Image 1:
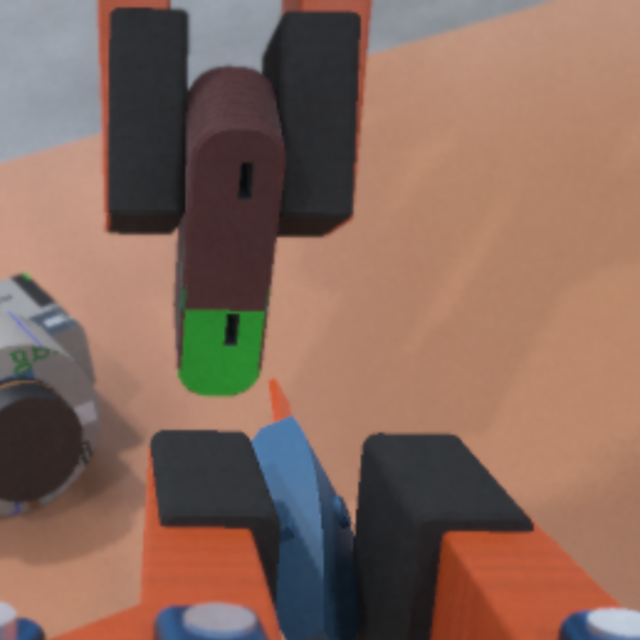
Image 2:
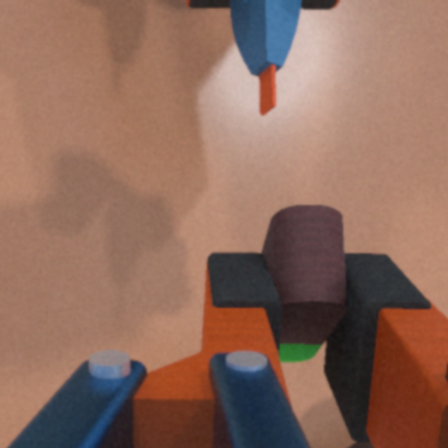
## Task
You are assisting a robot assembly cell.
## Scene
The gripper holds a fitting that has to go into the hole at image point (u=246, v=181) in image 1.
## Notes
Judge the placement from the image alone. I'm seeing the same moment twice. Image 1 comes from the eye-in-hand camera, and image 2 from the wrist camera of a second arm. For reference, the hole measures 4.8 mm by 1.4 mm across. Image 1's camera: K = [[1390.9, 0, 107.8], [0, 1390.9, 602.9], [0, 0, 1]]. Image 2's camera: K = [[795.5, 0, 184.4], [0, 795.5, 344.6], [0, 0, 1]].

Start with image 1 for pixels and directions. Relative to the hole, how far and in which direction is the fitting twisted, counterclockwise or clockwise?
It's twisted 29.2° counterclockwise.
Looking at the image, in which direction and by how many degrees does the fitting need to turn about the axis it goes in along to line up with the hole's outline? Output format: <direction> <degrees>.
clockwise 29.2
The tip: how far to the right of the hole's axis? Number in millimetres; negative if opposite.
0.4
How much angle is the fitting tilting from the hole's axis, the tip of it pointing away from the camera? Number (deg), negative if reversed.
0.0
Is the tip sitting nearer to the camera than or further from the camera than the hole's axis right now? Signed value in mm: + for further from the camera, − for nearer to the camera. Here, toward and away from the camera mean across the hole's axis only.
11.7
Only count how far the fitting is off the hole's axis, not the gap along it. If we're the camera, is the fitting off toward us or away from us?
away from us
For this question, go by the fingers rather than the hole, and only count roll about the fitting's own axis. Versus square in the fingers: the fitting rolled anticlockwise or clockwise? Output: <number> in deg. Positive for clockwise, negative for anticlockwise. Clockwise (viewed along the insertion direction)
-29.2
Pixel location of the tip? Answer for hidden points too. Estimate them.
(279, 391)
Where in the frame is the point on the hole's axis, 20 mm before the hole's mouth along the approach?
(258, 270)
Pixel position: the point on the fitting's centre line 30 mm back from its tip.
(304, 574)
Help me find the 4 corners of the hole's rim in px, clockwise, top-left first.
(241, 163), (253, 163), (250, 199), (238, 199)
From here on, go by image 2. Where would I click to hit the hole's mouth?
(297, 221)
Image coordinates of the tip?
(268, 110)
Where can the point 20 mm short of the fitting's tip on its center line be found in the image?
(265, 18)
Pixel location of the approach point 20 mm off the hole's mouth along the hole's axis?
(293, 113)
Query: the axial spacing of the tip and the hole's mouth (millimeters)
27.2 mm
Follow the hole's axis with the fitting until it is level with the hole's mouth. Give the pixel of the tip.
(271, 247)
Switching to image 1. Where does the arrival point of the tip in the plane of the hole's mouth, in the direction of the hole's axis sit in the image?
(260, 263)
